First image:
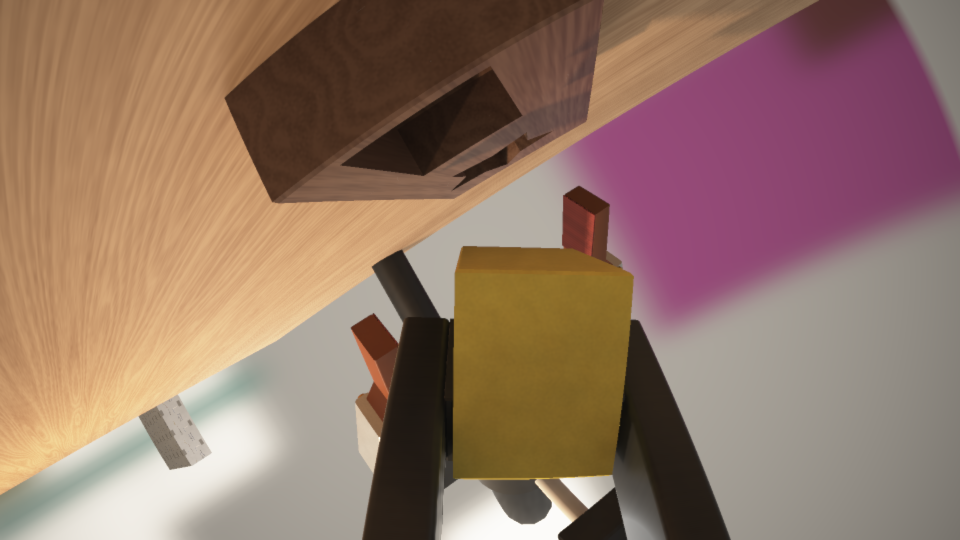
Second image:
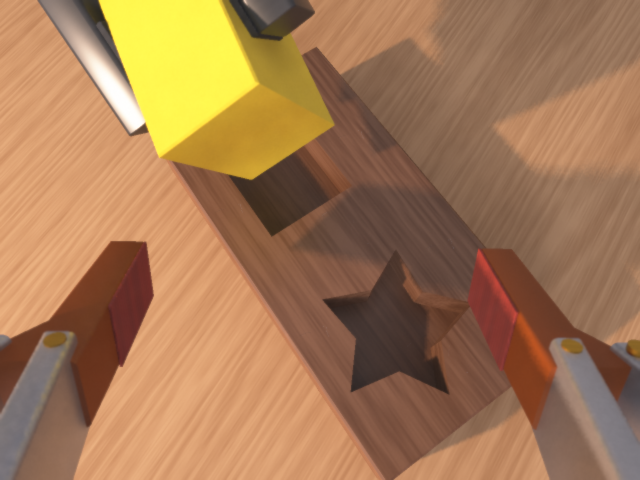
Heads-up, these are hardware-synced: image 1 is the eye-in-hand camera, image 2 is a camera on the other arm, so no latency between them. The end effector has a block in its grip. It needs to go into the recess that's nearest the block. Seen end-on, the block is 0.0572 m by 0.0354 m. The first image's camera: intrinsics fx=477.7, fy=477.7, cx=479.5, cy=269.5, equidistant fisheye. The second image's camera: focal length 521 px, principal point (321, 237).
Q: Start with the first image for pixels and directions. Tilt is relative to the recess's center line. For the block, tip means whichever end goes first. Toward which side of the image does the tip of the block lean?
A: Right

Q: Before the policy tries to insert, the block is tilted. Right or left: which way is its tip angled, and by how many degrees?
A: Right, 31 degrees
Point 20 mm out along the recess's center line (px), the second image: (266, 129)

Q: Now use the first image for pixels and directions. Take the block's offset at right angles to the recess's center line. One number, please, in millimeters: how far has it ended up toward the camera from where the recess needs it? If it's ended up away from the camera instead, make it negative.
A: +6.2 mm

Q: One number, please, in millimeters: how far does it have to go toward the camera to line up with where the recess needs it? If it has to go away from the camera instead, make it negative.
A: -6.2 mm
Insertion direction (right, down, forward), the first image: [-0.49, -0.87, -0.03]

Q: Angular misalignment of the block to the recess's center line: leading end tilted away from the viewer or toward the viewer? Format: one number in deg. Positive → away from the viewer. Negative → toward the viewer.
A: -4

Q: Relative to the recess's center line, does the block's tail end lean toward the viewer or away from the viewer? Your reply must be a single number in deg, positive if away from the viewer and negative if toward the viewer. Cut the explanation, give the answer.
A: +4
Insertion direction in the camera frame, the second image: [-0.01, 0.34, 0.94]
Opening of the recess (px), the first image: (448, 134)
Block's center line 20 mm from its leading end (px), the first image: (526, 333)
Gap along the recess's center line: 38.9 mm
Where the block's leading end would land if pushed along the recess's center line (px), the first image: (453, 124)

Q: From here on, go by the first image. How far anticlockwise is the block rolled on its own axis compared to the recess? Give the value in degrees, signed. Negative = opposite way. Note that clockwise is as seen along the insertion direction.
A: -13
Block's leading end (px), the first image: (529, 256)
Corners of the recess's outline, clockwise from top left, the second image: (193, 125), (270, 82), (352, 185), (271, 236)
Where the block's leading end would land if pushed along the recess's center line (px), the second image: (270, 141)
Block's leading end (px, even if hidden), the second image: (260, 83)
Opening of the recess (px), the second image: (271, 155)

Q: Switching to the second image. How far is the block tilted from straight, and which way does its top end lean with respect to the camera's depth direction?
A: 13 degrees, top end toward the camera

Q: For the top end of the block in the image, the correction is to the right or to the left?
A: right

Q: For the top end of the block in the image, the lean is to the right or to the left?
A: left
